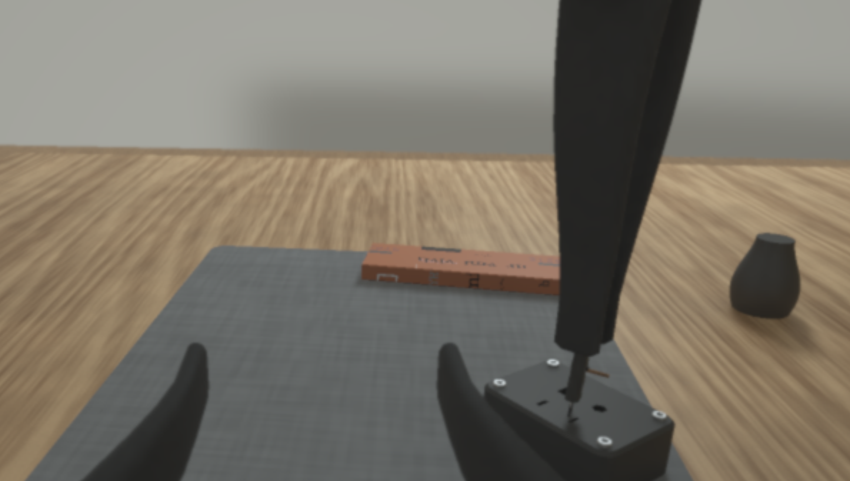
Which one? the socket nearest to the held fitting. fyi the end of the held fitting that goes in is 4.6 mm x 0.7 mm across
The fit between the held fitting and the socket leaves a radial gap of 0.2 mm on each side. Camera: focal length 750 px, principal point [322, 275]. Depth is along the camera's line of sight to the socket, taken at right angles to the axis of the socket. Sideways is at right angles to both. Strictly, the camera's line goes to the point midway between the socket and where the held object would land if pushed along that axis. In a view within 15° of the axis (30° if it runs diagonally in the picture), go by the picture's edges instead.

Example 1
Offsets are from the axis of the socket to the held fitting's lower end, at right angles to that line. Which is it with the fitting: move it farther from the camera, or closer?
Move it closer to the camera, 2.7 mm.
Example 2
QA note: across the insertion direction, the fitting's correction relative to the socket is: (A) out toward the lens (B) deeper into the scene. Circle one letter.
A
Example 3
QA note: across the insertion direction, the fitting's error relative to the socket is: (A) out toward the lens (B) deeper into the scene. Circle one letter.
B
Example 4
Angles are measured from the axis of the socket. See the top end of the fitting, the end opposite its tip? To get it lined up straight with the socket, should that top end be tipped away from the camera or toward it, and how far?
Toward the camera, 5 degrees.
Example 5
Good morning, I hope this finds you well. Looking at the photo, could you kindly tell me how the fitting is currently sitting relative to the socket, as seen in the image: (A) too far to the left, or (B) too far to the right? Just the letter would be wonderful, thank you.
A
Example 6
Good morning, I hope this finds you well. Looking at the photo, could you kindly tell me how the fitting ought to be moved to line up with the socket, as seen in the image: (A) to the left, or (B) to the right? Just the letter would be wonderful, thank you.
B
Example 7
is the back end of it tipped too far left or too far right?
right
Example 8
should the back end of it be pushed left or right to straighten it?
left
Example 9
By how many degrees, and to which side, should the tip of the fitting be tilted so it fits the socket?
3° to the right
